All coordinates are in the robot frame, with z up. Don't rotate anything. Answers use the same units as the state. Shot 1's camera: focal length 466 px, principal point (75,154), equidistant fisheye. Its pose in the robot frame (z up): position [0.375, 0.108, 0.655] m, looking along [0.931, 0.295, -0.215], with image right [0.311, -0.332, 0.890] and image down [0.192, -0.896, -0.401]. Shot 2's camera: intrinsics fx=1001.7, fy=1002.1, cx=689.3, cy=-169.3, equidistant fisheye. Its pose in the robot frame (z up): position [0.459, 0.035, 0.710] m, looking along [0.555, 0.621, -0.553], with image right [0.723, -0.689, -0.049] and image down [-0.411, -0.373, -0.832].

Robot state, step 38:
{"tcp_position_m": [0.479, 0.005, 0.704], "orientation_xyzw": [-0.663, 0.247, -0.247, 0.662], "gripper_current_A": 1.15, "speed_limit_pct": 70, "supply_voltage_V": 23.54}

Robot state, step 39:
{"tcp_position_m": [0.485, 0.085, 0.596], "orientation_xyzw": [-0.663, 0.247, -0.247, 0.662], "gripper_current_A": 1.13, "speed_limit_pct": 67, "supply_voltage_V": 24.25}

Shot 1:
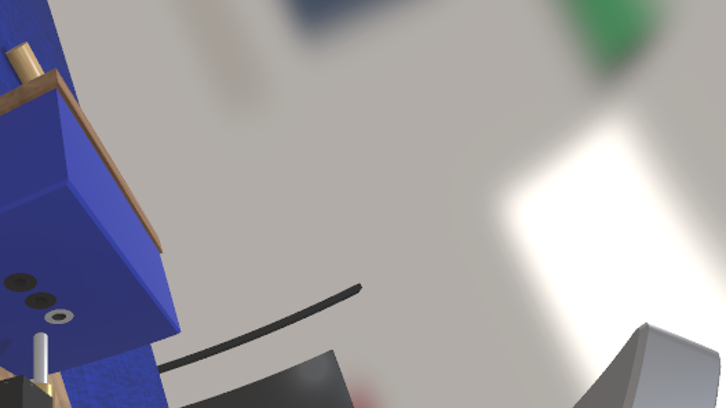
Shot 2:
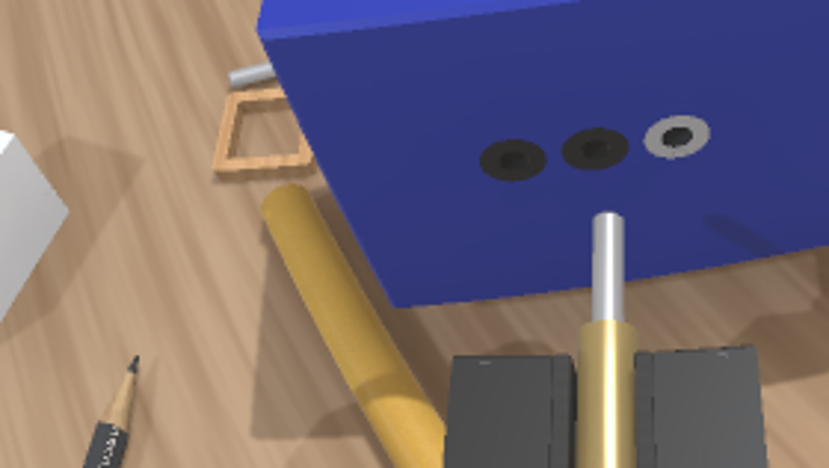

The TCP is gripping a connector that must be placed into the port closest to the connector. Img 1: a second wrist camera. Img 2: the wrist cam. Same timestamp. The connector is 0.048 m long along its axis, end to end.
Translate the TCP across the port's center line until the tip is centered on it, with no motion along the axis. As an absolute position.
[0.485, 0.085, 0.597]
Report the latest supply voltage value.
24.25 V
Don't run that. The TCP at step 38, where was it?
[0.479, 0.005, 0.704]
